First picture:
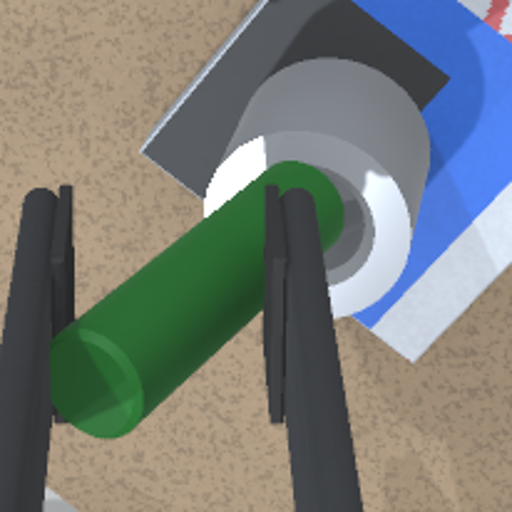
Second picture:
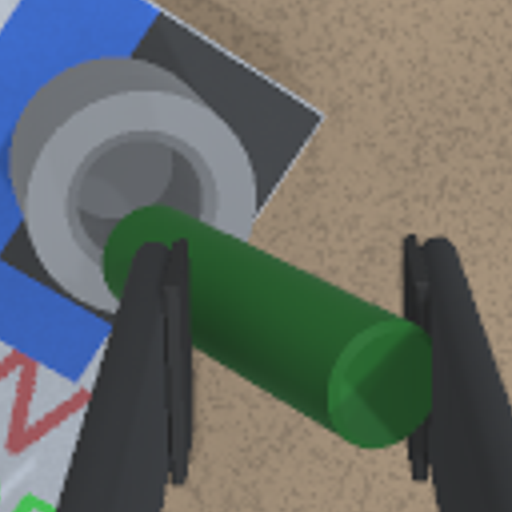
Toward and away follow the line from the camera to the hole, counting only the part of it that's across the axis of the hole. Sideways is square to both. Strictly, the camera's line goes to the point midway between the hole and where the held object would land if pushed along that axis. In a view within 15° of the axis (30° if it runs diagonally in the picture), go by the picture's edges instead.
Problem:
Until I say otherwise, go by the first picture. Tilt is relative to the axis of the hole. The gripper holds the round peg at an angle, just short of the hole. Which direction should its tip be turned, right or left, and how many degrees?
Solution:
Left, 17 degrees
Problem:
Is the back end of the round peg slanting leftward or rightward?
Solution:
It slants leftward.
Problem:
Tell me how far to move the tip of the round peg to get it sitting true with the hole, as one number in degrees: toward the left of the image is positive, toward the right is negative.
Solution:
17°
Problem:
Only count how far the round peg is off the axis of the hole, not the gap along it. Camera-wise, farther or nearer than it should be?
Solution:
Nearer
